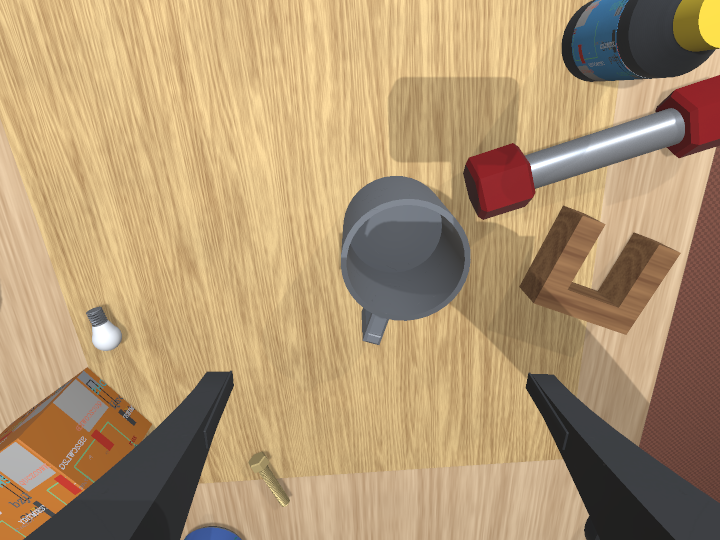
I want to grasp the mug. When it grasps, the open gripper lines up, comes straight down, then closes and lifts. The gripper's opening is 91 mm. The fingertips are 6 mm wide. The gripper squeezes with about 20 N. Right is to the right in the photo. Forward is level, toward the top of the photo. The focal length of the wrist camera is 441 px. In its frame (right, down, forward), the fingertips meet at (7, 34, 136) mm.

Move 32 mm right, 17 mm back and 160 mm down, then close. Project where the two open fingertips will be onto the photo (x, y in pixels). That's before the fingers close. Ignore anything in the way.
(346, 254) and (483, 256)

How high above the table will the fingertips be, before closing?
50 mm

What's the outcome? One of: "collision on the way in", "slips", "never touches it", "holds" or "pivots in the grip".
collision on the way in
